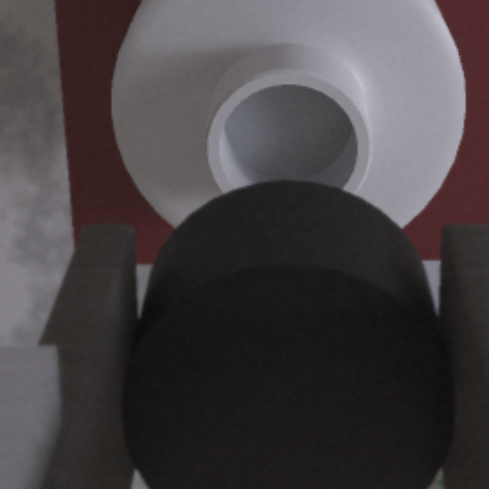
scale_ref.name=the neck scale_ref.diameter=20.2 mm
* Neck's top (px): (288, 149)
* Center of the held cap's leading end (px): (288, 310)
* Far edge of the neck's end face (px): (288, 223)
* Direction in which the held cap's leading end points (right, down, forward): [0.00, -0.27, 0.96]
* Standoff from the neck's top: 36.1 mm
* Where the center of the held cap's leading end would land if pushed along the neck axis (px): (288, 145)
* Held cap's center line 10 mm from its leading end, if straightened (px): (288, 379)
